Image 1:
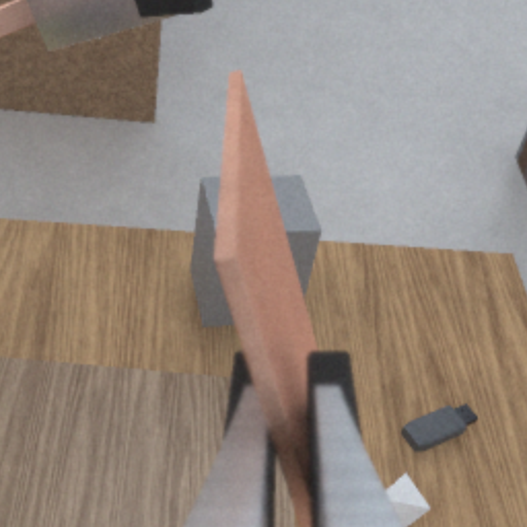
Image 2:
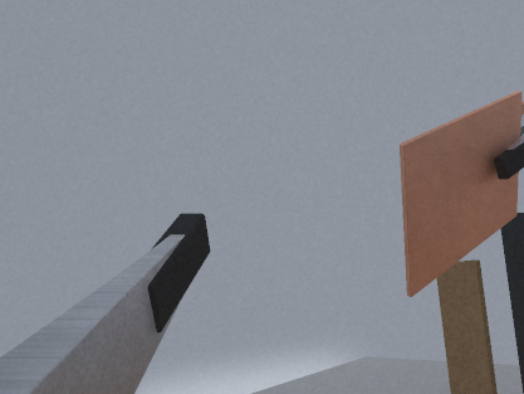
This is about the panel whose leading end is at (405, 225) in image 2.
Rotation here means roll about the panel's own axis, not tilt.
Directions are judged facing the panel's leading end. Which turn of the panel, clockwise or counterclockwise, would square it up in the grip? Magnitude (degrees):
14° counterclockwise

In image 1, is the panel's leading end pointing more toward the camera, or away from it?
away

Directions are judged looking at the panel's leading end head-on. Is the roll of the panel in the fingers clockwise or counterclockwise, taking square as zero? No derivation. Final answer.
clockwise

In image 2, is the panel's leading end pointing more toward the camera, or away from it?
toward

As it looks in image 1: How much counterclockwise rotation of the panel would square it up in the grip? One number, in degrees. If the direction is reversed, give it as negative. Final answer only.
-14
